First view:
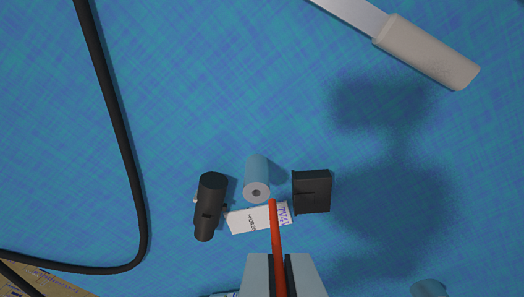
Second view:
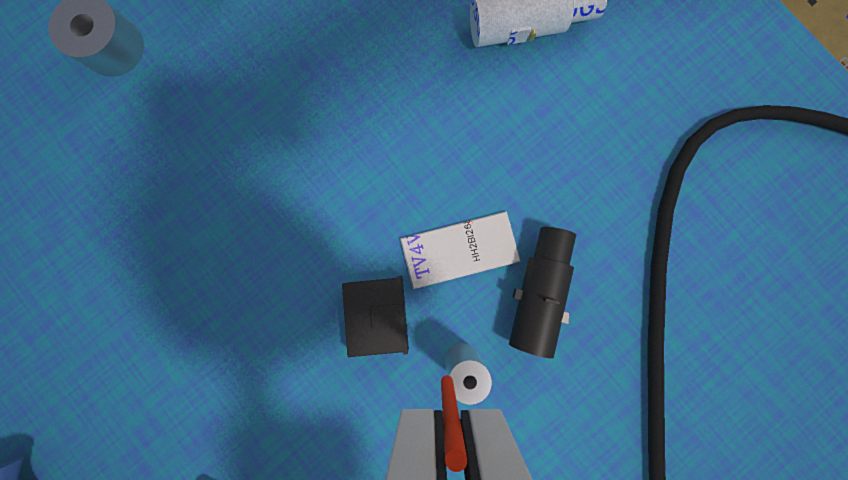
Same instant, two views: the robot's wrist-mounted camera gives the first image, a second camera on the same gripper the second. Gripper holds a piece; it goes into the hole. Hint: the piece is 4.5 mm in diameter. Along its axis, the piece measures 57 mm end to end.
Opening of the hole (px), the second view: [470, 382]

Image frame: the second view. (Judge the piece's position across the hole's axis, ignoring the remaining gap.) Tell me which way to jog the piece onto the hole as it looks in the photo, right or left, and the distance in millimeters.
Right, 8 millimeters

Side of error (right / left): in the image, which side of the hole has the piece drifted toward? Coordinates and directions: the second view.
Left
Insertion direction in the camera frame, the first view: [-0.01, -0.48, 0.88]
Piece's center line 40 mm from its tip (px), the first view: [278, 269]
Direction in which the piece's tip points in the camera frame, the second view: [0.03, 0.10, 0.99]

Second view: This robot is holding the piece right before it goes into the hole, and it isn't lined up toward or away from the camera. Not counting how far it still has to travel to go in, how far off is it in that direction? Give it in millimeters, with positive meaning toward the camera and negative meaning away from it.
+4 mm
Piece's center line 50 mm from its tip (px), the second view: [454, 445]
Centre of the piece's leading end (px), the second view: [446, 381]
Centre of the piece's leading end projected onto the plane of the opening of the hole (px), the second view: [446, 377]
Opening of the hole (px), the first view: [256, 193]
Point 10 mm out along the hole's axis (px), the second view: [473, 391]
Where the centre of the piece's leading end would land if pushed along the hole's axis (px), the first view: [271, 195]

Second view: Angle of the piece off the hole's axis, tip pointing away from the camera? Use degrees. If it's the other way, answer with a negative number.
2

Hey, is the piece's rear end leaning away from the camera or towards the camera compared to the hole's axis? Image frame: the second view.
Towards
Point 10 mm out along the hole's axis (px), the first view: [256, 205]
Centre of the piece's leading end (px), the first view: [272, 201]

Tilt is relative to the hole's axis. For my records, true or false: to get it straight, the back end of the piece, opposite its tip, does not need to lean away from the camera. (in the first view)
True

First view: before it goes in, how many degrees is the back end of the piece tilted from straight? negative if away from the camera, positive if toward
-2°

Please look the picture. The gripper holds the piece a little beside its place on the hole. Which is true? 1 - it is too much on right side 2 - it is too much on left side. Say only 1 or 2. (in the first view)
1
